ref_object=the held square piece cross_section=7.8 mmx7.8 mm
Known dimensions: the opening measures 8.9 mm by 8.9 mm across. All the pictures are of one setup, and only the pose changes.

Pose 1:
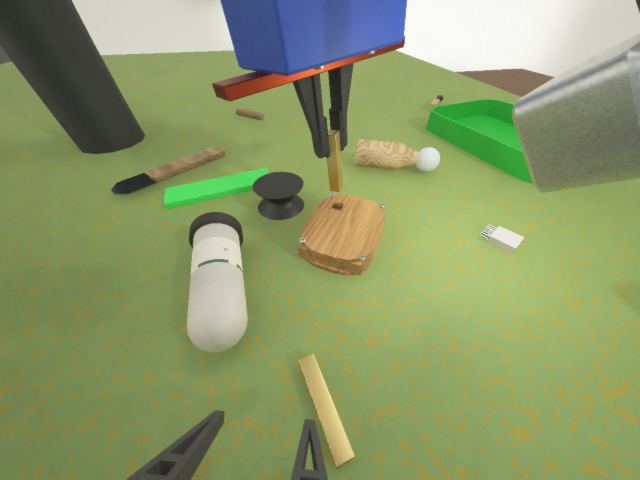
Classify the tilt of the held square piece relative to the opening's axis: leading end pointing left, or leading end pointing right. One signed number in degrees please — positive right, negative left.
6

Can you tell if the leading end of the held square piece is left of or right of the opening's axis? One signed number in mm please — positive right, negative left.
-1

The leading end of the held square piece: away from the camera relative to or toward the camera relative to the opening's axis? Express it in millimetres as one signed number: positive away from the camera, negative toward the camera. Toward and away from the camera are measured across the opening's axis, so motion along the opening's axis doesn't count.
4
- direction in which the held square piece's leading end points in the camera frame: [0.11, 0.72, 0.69]
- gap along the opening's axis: 12 mm

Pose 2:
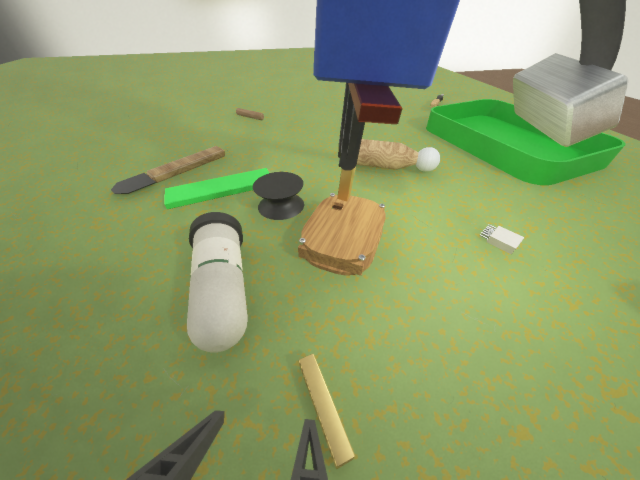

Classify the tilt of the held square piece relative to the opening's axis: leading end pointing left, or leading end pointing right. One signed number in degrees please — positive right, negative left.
-5

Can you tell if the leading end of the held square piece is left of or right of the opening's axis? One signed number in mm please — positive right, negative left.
5

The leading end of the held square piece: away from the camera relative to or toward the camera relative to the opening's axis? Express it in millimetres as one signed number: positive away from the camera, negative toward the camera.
-4
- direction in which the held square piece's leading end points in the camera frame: [-0.07, 0.69, 0.72]
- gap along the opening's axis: 11 mm

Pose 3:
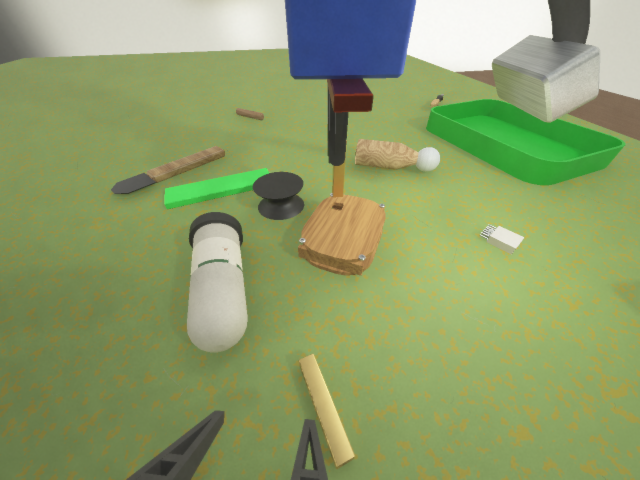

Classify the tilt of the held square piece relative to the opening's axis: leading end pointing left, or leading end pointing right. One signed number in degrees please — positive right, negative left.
0

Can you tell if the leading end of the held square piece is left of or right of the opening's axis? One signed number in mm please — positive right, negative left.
0

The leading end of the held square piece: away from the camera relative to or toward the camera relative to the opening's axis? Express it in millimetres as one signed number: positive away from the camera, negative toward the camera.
1
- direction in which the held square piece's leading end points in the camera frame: [0.01, 0.72, 0.69]
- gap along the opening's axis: 10 mm

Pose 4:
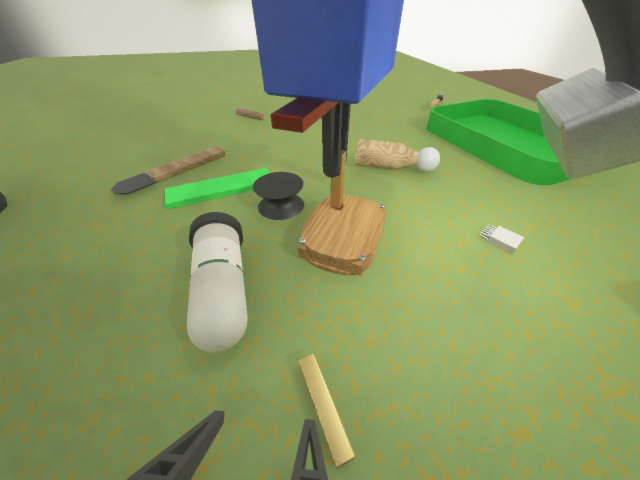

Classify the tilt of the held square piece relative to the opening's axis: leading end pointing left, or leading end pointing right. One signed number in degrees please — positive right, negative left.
0

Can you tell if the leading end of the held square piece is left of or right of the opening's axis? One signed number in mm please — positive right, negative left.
0

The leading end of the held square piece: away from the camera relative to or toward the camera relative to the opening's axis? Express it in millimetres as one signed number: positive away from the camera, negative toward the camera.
0
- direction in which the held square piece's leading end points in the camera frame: [0.00, 0.71, 0.70]
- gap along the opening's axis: 1 mm
